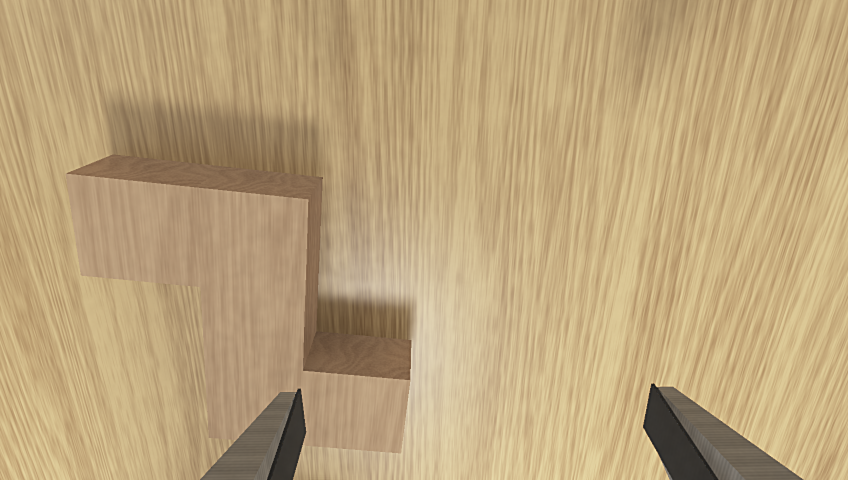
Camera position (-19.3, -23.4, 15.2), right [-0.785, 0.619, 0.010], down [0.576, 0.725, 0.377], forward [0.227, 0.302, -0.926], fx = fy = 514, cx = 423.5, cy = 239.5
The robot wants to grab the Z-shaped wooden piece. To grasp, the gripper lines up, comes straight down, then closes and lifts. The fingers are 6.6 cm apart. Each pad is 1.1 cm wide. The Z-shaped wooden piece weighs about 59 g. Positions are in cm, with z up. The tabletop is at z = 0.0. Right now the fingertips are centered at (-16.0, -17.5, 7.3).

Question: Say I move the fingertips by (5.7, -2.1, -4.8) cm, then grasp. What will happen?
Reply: The fingers miss it, and close on air.
